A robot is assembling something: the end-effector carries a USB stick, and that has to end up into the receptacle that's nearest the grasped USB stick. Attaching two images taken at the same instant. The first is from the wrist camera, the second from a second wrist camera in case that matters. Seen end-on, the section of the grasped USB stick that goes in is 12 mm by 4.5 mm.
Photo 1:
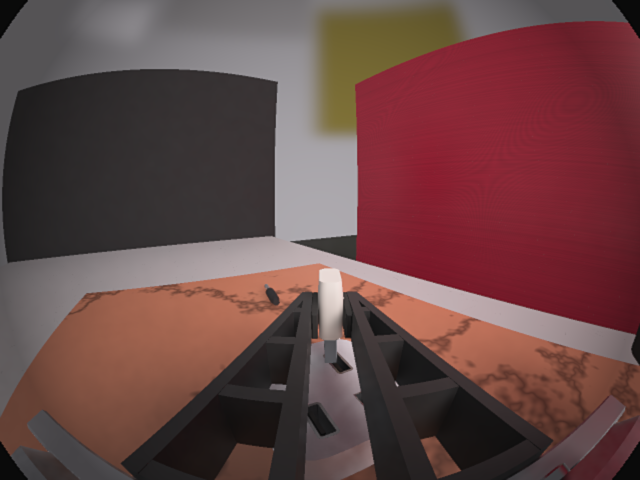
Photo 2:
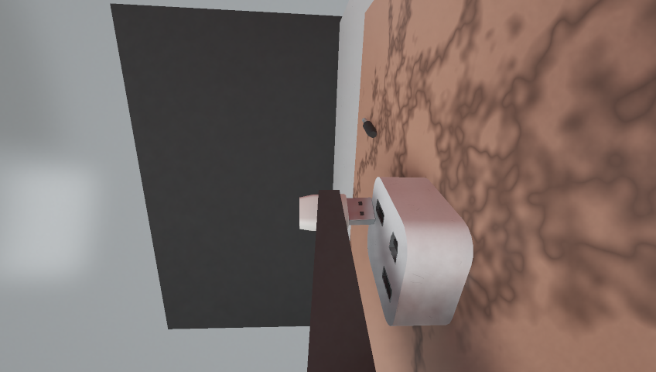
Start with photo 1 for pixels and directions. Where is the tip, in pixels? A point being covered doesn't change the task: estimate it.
[330, 353]
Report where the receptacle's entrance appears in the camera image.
[337, 361]
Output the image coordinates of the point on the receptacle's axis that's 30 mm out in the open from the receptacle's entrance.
[340, 291]
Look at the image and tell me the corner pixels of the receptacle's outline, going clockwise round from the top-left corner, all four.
[324, 355], [335, 352], [351, 368], [339, 372]
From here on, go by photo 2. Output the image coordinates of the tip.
[372, 210]
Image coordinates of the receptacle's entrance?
[379, 212]
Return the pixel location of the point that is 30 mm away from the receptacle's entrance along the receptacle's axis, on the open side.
[312, 211]
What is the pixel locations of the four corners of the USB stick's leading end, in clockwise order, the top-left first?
[371, 197], [375, 219], [374, 224], [370, 202]
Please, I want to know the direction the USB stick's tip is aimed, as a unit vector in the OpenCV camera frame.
[1.00, -0.02, 0.07]
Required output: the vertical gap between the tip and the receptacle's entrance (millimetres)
2.3 mm
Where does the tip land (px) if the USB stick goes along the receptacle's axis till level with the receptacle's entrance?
[377, 210]
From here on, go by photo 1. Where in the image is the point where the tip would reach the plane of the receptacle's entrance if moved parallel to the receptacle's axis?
[329, 358]
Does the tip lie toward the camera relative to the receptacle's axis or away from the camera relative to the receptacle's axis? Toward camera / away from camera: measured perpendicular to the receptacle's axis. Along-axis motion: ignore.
away
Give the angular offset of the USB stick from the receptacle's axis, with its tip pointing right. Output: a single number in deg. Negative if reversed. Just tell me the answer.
1
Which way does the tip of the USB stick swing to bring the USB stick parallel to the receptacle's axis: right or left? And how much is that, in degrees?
left, 1°
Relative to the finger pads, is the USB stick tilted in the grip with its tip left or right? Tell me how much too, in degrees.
right, 1°
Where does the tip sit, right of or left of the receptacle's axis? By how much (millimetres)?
left, 3.0 mm
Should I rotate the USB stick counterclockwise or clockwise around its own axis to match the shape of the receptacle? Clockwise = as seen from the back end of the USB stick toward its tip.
counterclockwise
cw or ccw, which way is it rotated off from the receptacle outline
cw
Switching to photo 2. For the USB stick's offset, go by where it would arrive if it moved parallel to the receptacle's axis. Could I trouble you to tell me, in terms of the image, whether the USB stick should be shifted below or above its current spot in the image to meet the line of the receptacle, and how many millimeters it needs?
Below, 0.7 mm
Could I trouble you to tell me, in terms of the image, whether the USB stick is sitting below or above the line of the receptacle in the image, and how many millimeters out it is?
Above, 0.7 mm
